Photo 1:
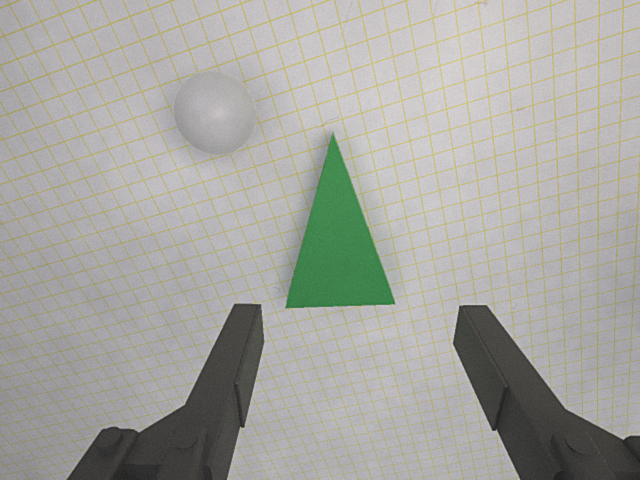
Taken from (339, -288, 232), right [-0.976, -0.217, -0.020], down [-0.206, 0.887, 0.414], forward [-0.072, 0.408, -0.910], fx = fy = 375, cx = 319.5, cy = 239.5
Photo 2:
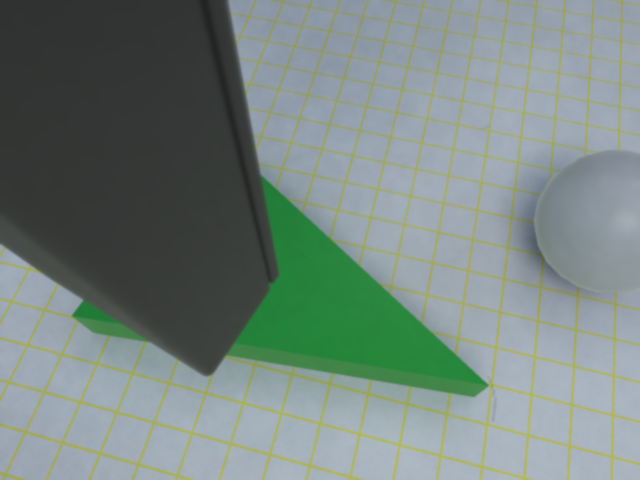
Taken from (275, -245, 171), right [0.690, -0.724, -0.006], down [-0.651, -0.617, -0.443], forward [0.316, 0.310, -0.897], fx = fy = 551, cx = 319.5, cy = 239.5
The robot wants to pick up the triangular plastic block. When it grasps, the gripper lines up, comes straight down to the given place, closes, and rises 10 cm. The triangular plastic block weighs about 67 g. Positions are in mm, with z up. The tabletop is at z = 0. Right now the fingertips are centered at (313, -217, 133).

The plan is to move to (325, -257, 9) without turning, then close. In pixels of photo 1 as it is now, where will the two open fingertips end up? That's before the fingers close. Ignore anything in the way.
(286, 132) and (393, 131)

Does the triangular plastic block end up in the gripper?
Yes.
